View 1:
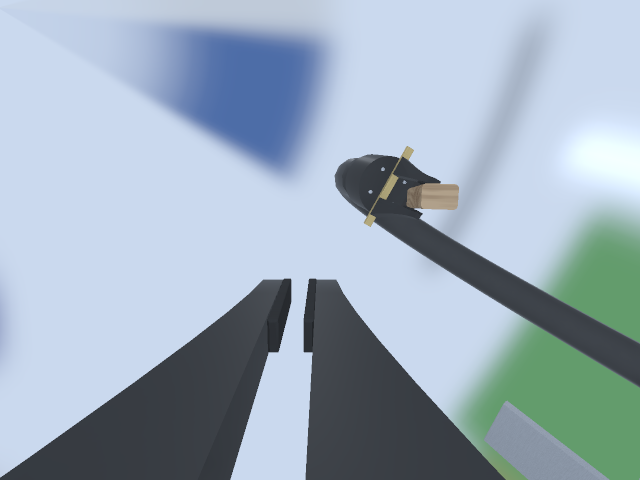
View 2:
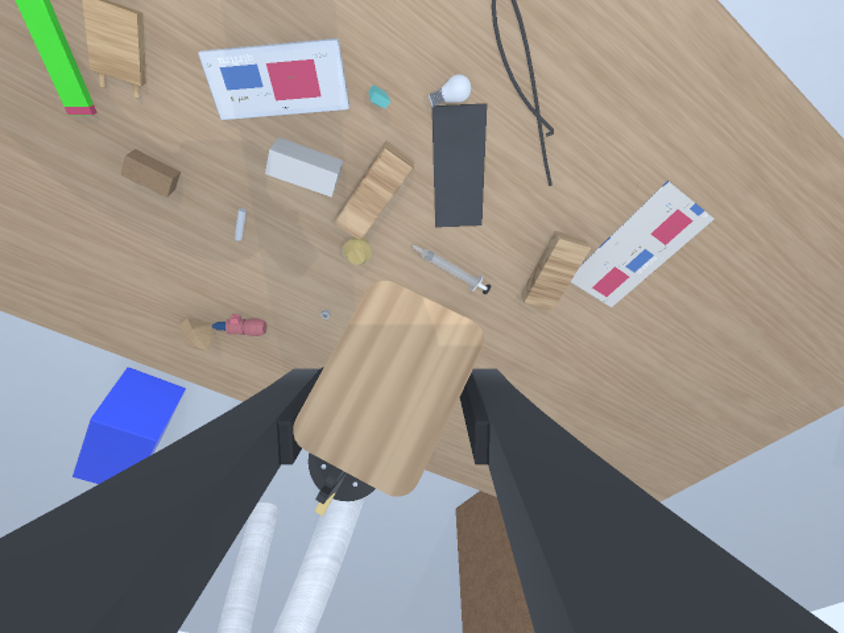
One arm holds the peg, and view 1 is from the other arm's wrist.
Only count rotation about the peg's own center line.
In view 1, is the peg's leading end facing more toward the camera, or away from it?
toward
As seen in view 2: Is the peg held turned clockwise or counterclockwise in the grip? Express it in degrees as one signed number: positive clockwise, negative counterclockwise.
27
